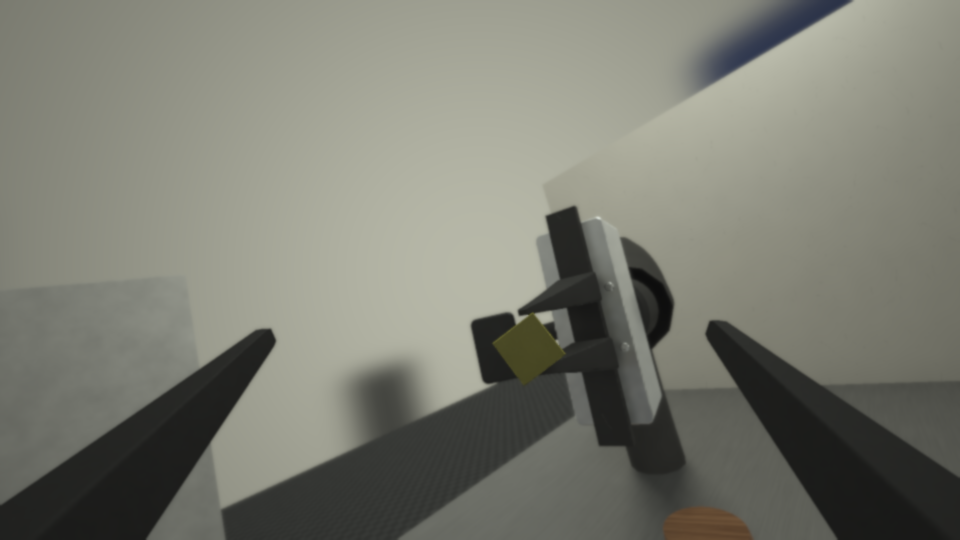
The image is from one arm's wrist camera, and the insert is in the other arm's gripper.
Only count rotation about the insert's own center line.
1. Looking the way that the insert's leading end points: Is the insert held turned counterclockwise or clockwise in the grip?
Clockwise
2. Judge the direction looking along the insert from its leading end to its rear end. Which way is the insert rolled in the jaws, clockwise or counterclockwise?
Counterclockwise
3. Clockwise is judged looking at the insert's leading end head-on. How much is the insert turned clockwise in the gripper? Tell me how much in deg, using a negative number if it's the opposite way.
-26.1
